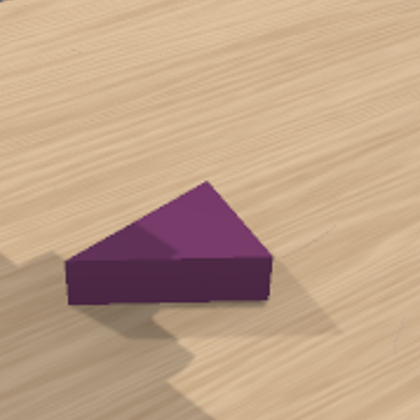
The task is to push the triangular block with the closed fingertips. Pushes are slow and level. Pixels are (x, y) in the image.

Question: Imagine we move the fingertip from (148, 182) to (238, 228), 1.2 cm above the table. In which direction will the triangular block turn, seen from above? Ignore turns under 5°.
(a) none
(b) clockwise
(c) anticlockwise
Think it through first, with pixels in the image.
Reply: In the image, it goes mostly right.
The center of mass is at (182, 253). Projected to the push's height, it's at (182, 248).
The push's line passes above the center of mass.
Pushing right, above the center of mass, turns it clockwise.
Answer: b
